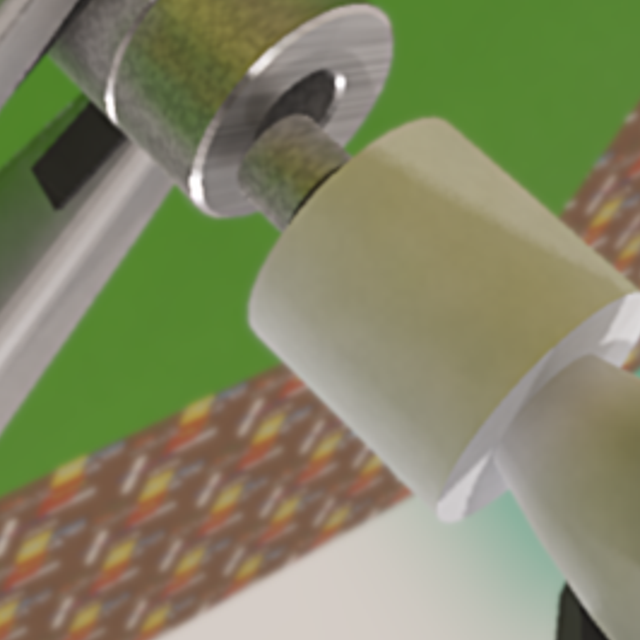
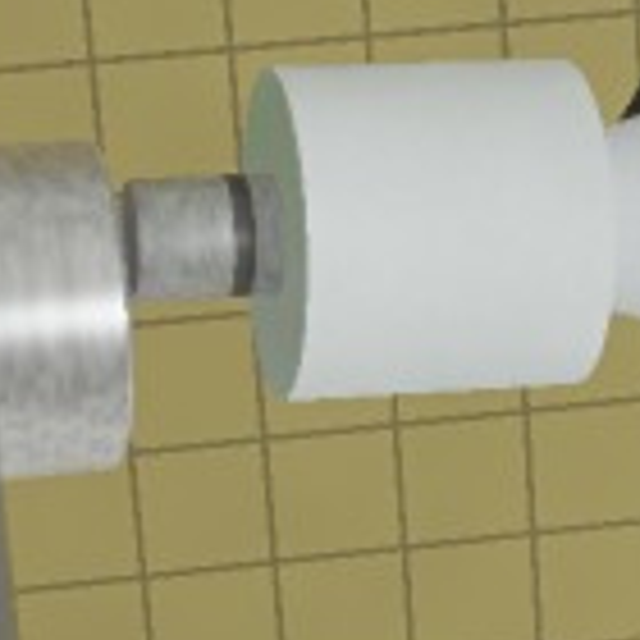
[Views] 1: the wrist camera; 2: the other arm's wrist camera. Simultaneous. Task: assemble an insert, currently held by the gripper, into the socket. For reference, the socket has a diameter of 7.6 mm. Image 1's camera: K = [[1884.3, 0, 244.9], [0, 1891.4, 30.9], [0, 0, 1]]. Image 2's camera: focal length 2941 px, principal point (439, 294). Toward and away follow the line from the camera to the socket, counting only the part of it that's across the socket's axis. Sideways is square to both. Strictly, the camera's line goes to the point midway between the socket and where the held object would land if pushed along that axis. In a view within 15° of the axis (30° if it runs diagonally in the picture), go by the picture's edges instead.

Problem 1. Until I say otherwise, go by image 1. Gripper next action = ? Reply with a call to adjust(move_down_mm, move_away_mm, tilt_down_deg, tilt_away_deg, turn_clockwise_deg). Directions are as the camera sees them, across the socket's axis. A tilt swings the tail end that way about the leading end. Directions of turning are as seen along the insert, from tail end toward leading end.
adjust(-2.9, 2.1, 0, -2, 0)
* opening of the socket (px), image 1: (298, 117)
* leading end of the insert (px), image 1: (272, 152)
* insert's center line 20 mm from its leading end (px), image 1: (489, 356)
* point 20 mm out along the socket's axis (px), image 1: (509, 313)
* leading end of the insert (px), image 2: (129, 240)
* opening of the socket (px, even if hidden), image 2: (105, 303)
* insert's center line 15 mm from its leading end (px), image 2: (397, 228)
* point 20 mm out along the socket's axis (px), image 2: (456, 274)
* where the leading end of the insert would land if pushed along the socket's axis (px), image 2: (104, 242)
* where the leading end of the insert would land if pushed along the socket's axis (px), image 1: (259, 139)
